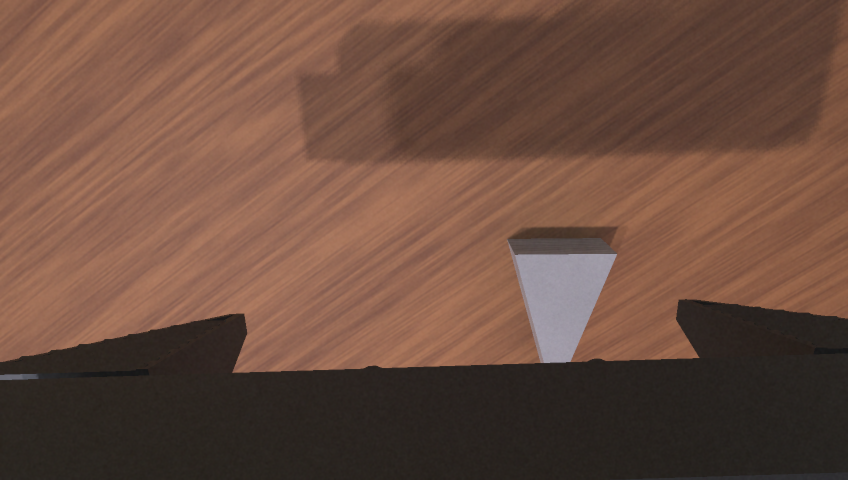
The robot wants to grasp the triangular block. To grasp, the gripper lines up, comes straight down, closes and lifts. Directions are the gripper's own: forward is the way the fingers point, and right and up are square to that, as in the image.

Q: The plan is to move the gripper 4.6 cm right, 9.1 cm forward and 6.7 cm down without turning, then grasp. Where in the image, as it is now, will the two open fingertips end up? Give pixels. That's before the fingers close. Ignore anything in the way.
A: [430, 359] and [666, 351]

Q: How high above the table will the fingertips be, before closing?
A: 0.4 cm

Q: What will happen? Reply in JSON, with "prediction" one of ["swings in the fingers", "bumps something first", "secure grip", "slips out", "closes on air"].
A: {"prediction": "secure grip"}
